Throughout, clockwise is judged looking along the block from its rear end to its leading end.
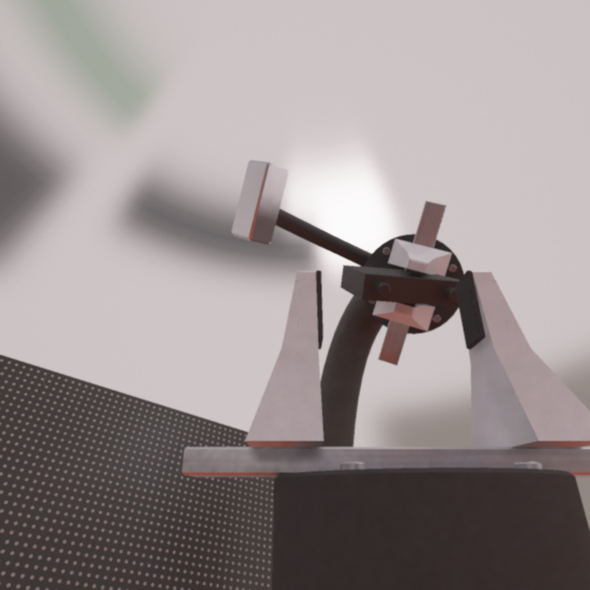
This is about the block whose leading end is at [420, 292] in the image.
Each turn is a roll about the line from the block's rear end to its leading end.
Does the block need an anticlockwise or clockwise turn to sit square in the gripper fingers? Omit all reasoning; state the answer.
Anticlockwise
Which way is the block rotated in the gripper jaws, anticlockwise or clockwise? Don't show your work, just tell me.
Clockwise
